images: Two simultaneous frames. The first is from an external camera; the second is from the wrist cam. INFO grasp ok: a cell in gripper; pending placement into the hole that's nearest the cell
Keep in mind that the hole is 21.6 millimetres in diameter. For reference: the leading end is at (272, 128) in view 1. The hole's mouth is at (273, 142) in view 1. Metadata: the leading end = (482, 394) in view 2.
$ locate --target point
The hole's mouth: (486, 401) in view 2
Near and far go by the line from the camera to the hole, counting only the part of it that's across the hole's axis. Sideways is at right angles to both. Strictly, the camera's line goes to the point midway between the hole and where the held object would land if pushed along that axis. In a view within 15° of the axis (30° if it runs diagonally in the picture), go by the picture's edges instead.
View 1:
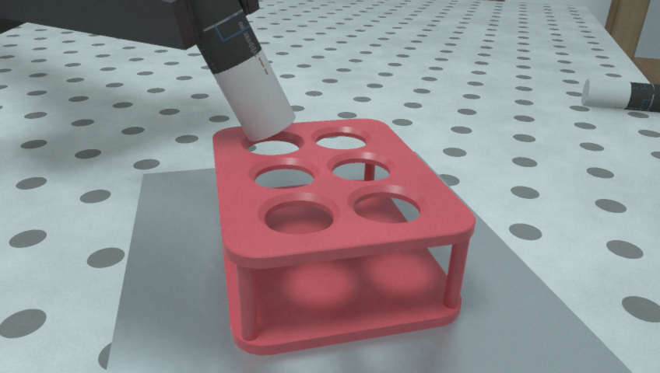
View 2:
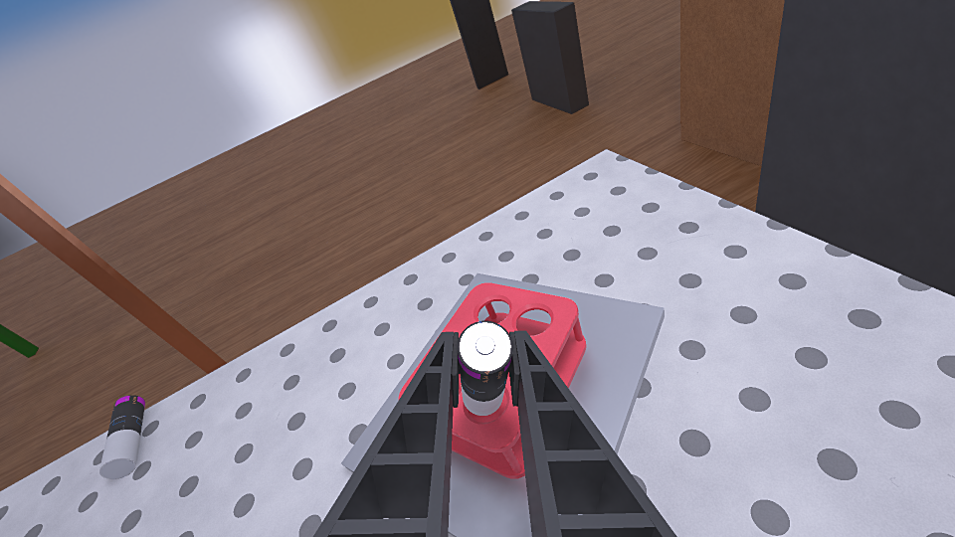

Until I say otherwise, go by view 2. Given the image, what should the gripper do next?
Tilt the cell's tail end 8° left and 24° to the far side, pivoting on its leading end. Then slide it straight in.
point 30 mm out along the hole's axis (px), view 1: (270, 68)
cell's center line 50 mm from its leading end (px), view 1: (209, 8)
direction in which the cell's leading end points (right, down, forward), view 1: [0.41, 0.81, 0.42]
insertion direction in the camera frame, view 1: [-0.02, 0.89, 0.46]
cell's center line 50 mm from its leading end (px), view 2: (484, 363)
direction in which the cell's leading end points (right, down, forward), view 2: [-0.01, 0.51, 0.86]
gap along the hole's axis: 6 mm
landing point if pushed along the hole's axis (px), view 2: (486, 401)
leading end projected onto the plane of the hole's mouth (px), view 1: (273, 142)
